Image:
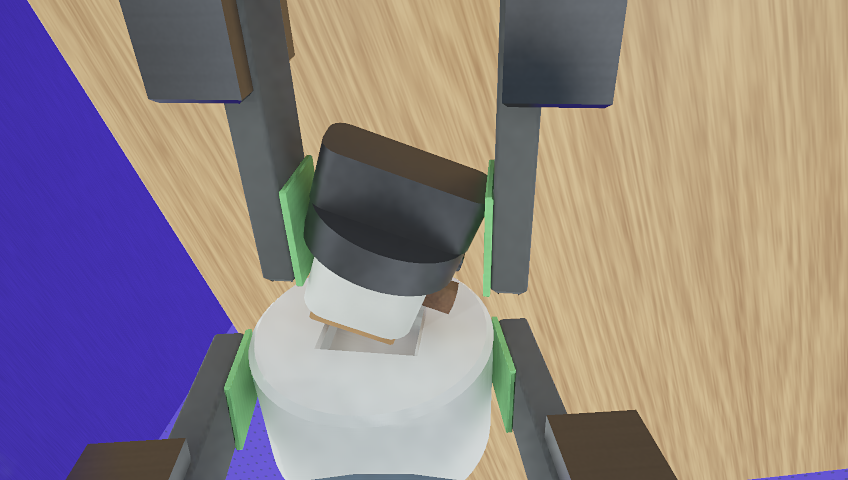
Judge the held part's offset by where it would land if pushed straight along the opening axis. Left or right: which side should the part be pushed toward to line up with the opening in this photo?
right
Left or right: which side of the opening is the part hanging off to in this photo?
left
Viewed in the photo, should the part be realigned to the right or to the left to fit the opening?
Right
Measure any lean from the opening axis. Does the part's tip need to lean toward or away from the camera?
It needs to lean toward the camera.
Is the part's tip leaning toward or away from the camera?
It's leaning away from the camera.
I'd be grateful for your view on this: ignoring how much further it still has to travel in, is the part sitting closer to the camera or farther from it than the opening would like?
farther
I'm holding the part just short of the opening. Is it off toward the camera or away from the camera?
It's off away from the camera.
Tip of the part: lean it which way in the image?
Right
